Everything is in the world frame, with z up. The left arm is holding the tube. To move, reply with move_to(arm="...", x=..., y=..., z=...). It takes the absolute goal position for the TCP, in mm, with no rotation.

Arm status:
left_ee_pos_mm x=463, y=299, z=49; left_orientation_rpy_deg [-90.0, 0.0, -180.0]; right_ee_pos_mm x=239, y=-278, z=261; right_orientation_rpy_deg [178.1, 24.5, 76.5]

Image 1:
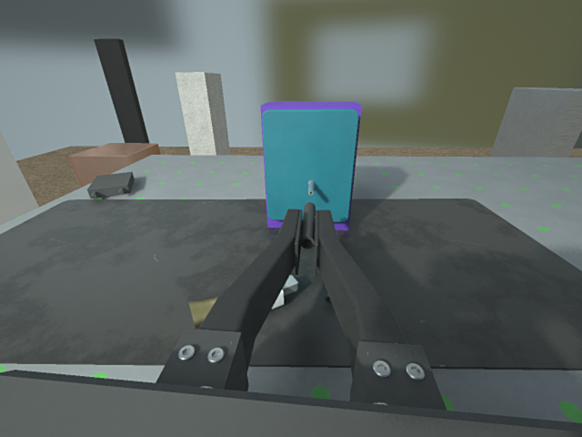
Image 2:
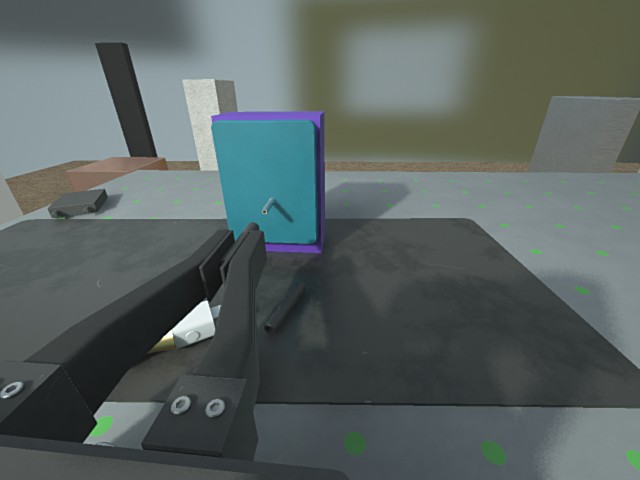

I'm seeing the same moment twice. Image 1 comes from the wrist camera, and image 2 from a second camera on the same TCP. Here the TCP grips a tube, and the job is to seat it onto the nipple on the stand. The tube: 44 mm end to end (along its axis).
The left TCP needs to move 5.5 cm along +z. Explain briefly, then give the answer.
Now at x=463, y=299, z=49
Move by x=0, y=0, z=55
x: 463 + 0 = 463
y: 299 + 0 = 299
z: 49 + 55 = 104
Final answer: move_to(arm="left", x=463, y=299, z=104)
